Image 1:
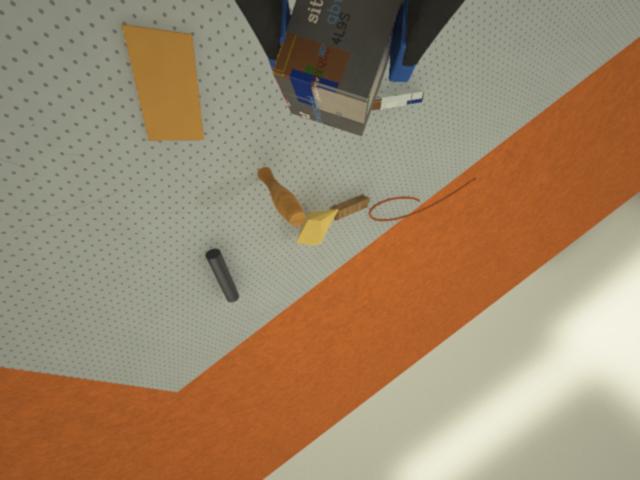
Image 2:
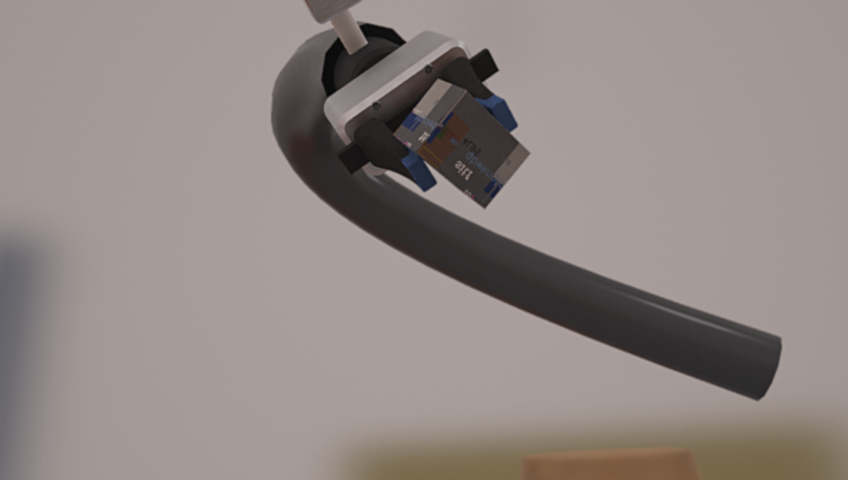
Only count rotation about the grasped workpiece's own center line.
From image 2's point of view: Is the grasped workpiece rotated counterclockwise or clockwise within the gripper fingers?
counterclockwise
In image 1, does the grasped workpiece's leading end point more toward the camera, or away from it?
away
